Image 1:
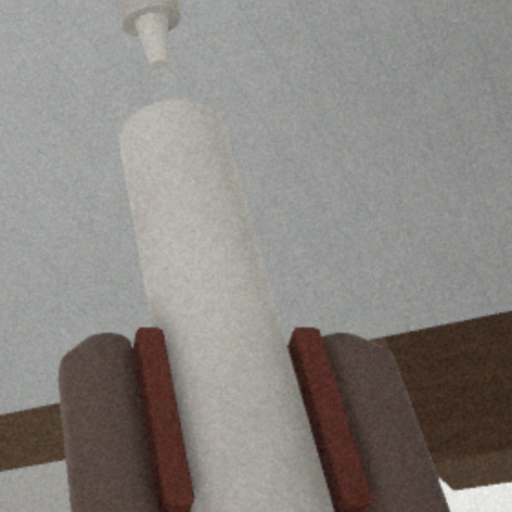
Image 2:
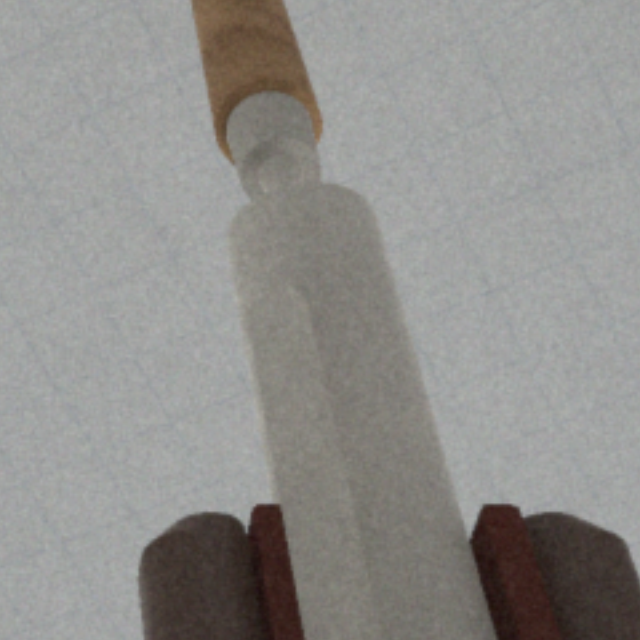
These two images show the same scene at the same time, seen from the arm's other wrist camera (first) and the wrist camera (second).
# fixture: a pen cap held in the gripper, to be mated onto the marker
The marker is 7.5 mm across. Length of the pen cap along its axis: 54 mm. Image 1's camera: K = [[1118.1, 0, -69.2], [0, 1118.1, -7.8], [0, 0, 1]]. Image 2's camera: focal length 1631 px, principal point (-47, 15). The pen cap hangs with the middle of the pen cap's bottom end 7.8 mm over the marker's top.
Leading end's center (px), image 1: (171, 134)
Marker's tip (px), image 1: (160, 64)
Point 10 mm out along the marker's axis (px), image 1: (177, 145)
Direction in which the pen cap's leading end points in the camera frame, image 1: [0.00, -0.63, 0.78]
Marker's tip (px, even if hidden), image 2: (288, 206)
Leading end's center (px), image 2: (301, 233)
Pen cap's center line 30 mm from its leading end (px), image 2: (384, 593)
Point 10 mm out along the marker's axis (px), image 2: (304, 270)
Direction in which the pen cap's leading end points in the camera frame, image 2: [0.00, -0.63, 0.78]
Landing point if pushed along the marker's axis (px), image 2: (289, 185)
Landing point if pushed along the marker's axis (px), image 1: (158, 72)
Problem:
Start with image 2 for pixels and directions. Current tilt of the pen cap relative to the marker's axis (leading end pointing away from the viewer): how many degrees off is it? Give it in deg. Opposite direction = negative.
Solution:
-18
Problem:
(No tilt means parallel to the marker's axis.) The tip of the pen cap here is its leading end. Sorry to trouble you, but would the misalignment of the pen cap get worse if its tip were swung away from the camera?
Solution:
No
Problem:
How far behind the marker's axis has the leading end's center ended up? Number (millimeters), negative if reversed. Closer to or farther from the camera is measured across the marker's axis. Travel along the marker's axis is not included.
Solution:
-2
